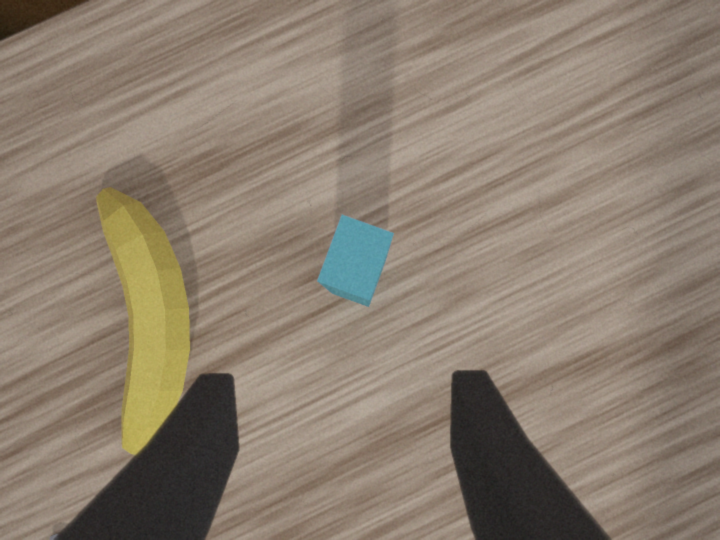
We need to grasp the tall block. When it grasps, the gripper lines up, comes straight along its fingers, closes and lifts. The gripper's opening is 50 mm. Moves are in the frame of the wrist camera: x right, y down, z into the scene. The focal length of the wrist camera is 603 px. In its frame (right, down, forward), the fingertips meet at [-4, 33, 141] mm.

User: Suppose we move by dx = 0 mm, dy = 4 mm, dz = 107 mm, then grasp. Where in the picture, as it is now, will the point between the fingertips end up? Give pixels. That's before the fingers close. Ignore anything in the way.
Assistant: [351, 360]

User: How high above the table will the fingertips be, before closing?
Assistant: 42 mm

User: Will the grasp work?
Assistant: No

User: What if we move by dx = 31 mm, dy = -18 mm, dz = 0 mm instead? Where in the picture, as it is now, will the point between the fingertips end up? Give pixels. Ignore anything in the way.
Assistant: [476, 335]

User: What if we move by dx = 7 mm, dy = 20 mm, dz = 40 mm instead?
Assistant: [370, 447]
